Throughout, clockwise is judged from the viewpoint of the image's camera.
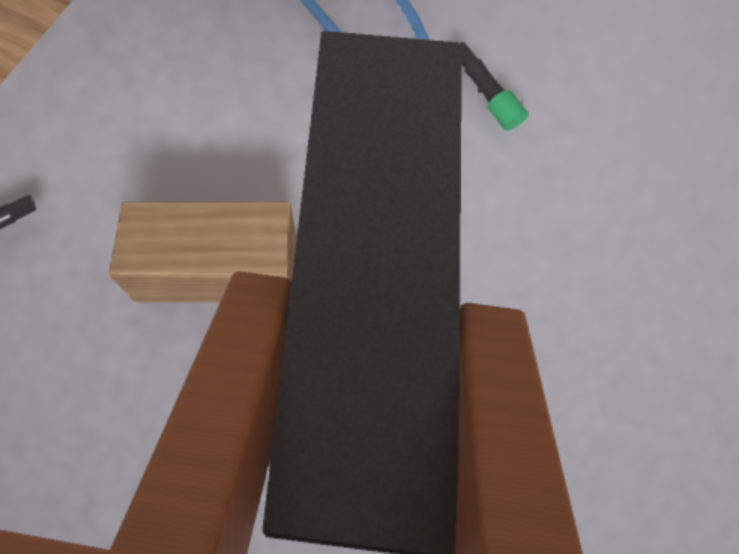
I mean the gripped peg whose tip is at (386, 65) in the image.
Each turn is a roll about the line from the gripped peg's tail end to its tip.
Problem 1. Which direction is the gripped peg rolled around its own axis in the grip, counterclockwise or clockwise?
clockwise
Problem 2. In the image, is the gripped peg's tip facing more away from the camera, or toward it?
away
